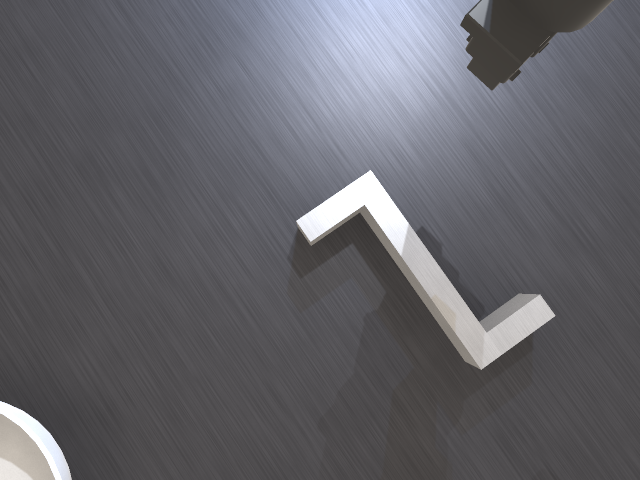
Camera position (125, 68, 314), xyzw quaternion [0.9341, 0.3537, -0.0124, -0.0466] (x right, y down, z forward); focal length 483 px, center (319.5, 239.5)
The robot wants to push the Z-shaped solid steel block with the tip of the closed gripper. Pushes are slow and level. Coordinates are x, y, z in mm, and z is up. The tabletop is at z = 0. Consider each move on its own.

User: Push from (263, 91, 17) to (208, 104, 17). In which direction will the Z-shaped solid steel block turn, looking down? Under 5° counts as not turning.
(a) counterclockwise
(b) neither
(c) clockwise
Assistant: b

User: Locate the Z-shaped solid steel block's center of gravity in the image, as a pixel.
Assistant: (419, 268)

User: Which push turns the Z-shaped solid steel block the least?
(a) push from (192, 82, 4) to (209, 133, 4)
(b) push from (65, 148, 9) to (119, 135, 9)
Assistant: (b)

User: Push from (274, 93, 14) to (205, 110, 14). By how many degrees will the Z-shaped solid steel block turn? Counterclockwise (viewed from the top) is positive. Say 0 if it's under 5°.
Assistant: 0

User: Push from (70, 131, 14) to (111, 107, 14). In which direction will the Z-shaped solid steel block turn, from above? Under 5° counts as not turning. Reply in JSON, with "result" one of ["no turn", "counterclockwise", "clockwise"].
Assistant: {"result": "counterclockwise"}
